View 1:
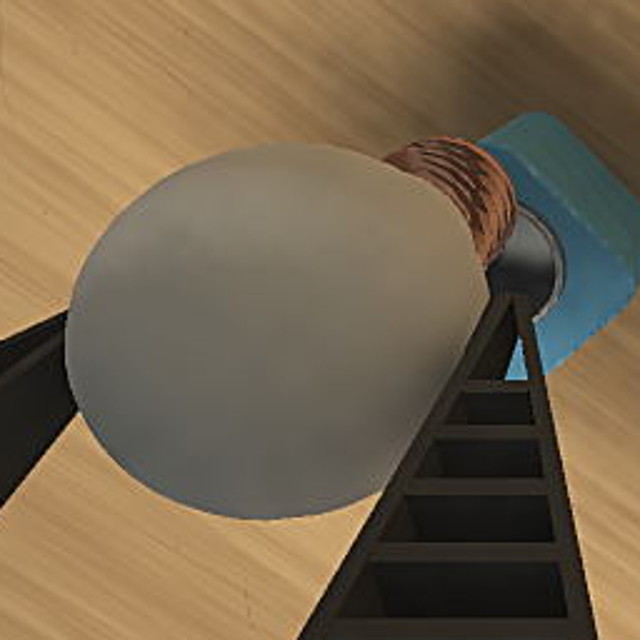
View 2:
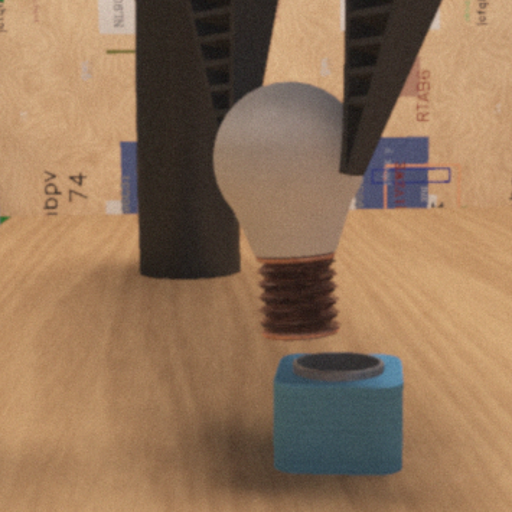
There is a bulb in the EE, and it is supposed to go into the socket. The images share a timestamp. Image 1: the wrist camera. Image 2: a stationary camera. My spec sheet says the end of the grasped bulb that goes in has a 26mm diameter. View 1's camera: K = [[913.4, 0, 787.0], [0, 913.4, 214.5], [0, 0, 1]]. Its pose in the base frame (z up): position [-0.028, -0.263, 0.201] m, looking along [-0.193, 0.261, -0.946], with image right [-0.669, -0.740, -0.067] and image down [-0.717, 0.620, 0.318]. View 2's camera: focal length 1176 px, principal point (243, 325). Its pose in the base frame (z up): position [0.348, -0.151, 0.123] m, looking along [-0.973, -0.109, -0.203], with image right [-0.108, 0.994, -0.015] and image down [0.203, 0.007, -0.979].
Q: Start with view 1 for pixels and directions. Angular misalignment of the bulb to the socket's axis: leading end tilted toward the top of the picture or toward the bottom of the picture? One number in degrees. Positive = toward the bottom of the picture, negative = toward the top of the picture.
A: 0.9
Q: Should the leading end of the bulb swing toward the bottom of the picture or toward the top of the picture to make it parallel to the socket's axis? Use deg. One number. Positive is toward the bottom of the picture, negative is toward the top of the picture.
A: -0.9
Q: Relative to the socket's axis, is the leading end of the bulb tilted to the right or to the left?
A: left
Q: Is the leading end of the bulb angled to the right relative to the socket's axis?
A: no
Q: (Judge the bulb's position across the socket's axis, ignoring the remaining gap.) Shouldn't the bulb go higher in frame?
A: No
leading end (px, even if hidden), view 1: (450, 201)
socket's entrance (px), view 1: (489, 267)
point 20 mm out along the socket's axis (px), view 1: (448, 308)
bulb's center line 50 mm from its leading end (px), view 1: (318, 310)
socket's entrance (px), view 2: (338, 361)
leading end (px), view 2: (300, 333)
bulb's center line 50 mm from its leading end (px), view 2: (290, 175)
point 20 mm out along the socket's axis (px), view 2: (338, 301)
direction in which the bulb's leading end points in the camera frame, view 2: [0.07, 0.98, 0.16]
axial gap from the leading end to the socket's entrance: 12.3 mm
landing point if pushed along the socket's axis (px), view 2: (300, 371)
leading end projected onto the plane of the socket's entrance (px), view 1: (476, 182)
